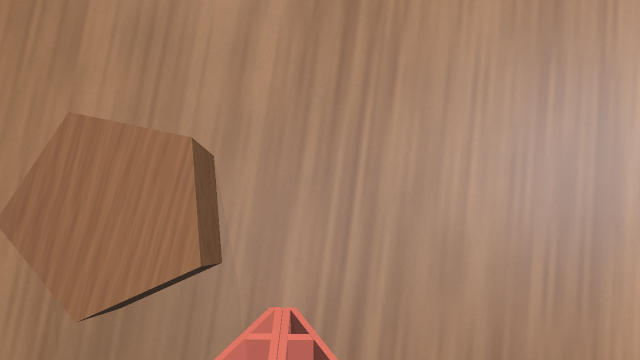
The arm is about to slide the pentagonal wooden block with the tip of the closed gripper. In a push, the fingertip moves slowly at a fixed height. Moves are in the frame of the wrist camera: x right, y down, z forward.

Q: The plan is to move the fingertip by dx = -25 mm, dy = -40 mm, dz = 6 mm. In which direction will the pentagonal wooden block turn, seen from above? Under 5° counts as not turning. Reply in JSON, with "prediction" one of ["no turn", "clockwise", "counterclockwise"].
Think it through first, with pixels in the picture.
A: The push goes from [283, 329] to [198, 189].
In the picture, it goes mostly up.
The center of mass is at [127, 213].
The push's line passes right of the center of mass.
Pushing up, right of the center of mass, turns it counterclockwise.
Answer: {"prediction": "counterclockwise"}

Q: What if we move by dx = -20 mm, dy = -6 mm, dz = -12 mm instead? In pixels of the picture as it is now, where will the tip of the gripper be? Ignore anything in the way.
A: [201, 321]

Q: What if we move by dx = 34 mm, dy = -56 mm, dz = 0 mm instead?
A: [404, 131]
